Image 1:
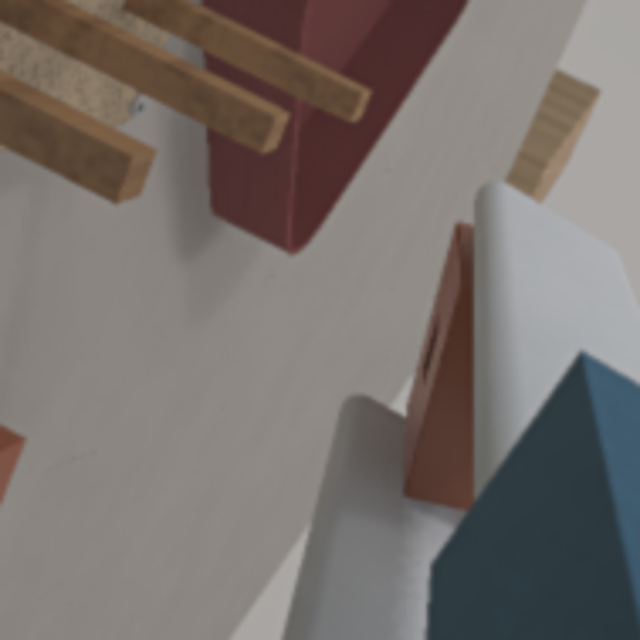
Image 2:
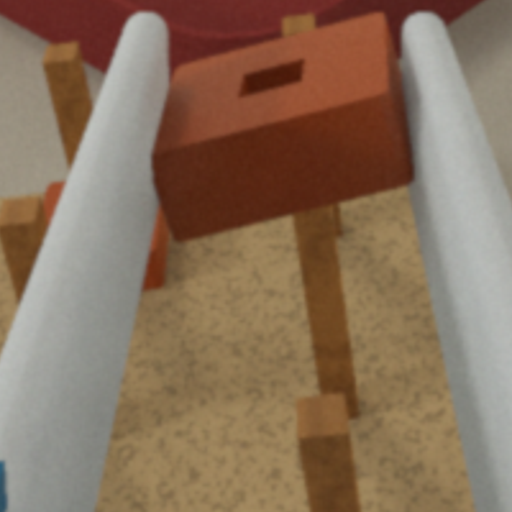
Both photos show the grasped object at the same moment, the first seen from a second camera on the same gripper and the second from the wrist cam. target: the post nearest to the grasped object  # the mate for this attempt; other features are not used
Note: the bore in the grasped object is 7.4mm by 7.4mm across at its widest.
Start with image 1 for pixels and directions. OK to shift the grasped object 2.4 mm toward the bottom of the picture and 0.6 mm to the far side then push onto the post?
No. That move goes the wrong way. Tilt the grasped object's rear end 14 degrees toward the bottom of the picture and 10 degrees to the near side, pivoting on its leading end. Move the grasped object 2.4 mm toward the top of the picture and 0.6 mm to the far side. Then push it straight on.
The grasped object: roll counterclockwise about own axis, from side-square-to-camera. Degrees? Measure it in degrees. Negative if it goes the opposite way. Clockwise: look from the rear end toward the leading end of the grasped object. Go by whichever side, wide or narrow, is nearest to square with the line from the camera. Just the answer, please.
19
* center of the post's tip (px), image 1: (136, 177)
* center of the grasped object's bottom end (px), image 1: (430, 350)
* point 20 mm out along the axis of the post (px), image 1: (280, 250)
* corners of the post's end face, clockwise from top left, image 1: (133, 156), (157, 150), (140, 196), (115, 204)
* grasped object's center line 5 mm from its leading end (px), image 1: (471, 360)
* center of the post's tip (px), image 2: (321, 415)
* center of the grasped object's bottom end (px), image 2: (298, 161)
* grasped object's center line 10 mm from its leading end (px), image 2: (273, 81)
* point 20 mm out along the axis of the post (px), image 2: (303, 298)
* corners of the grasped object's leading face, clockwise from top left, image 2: (202, 142), (407, 88), (416, 185), (171, 246)
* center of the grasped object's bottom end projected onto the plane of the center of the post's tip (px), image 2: (337, 422)
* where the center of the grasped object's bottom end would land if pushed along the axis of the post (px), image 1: (125, 193)
